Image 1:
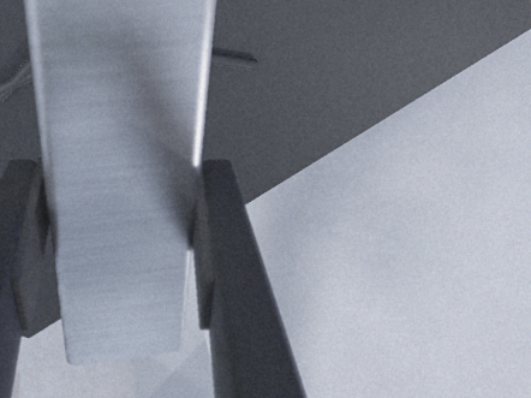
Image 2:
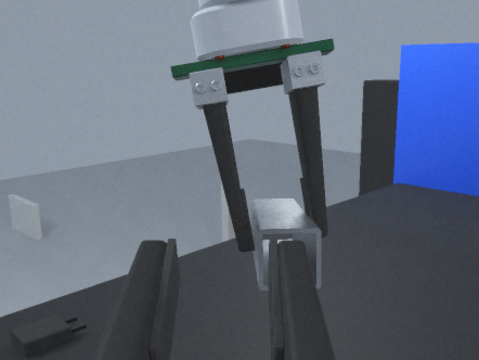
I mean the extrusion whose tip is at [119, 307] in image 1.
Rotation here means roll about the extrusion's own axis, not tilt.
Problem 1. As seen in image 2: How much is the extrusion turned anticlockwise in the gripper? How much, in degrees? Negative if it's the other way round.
-9
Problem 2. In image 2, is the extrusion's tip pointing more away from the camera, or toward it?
toward
